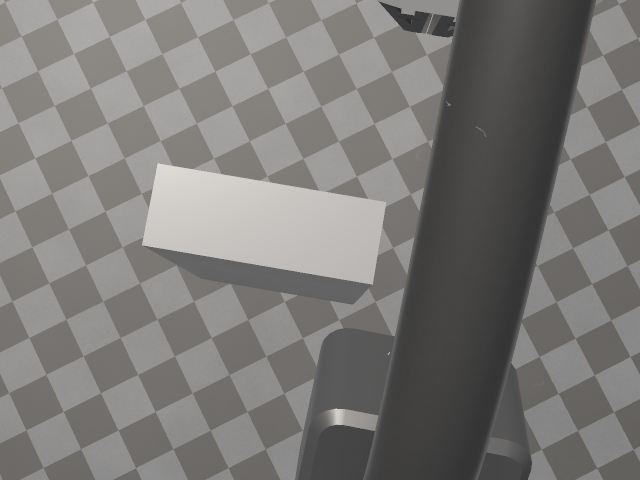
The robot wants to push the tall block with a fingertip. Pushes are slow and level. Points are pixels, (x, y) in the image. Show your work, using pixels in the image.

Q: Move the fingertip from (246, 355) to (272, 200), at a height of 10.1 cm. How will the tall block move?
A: Center of mass: (275, 248)
The push is 10.1 cm up, and the edge of the base is 1.0 cm past the center of mass.
Tipping takes table friction over about 0.1, and most tables have more.
Answer: It starts to tip over.
